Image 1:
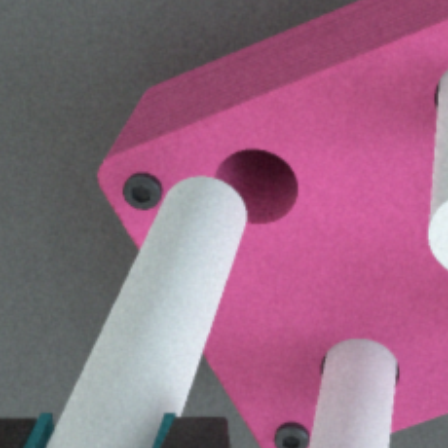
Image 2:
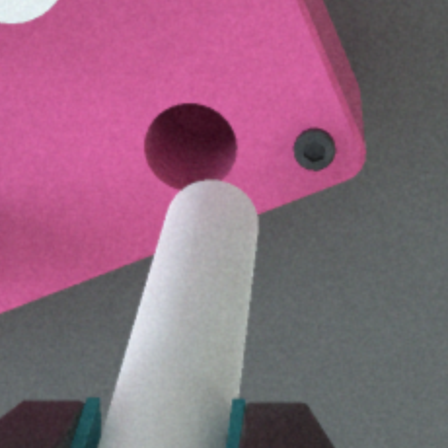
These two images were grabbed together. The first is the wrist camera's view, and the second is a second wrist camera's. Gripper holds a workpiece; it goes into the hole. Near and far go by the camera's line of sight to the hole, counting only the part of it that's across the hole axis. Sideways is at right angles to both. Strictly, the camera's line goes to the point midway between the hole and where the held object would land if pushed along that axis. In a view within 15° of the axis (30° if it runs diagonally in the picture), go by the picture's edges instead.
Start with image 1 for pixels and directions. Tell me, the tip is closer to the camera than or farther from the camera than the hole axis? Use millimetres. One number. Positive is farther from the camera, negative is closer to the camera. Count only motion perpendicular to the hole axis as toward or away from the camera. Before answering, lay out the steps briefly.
Image 1: tip at (204, 213), hole at (255, 187)
Image 2: tip at (212, 223), hole at (190, 147)
Let g be the gap along the axis, d the offset away from image 1's camera, and s the offset to the right in image 1
s ≈ -4.8 mm
In image 1 it looks 4.9 mm out along the axis: 0.49 g + 0.87 d + 0.03 s = 4.9
In image 2 it looks 7.2 mm out along the axis: 0.36 g - 0.93 d - 0.12 s = 7.2
Solving: g = 13.6 mm, d = -1.9 mm
Final answer: -1.9
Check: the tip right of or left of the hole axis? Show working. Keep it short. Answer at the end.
Tip at (204, 213), hole at (255, 187)
Gap along the axis ≈ 13.7 mm
Pushed straight in, it lands at (225, 162)
Its miss has a component of 37.3 px left
Scale that way ≈ 7.8 px/mm
Offset = 37.3 / 7.8 = 4.8 mm
Final answer: left
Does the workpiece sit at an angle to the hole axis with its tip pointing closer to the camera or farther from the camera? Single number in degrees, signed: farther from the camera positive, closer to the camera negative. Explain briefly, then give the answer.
If it were straight, the workpiece would be seen about 31° from end-on
It's seen about 31° from end-on
Its back end leans 31 - 31 = 0°
Final answer: 0
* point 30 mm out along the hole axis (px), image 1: (211, 315)
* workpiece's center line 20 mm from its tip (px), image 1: (167, 306)
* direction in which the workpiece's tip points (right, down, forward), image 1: [0.02, -0.40, 0.92]
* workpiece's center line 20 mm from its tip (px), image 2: (194, 310)
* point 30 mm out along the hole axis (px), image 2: (159, 257)
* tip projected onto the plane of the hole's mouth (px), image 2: (221, 176)
